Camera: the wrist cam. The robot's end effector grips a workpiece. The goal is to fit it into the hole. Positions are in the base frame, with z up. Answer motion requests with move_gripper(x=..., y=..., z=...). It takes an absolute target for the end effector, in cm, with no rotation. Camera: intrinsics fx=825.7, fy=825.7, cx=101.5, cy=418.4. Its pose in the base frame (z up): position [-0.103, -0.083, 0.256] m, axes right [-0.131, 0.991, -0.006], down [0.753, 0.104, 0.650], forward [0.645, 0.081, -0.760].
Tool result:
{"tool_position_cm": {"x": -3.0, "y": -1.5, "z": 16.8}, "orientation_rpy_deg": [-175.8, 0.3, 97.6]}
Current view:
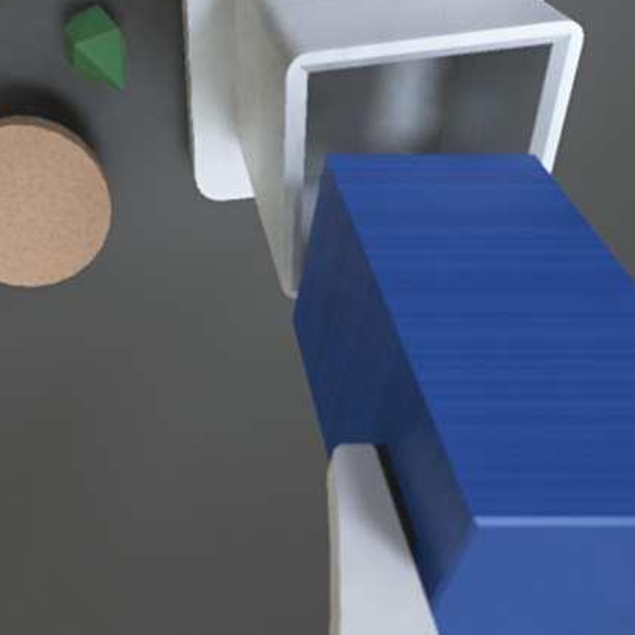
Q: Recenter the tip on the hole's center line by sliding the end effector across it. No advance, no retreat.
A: move_gripper(x=-4.1, y=-1.4, z=16.8)

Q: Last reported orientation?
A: [-175.8, 0.3, 97.6]
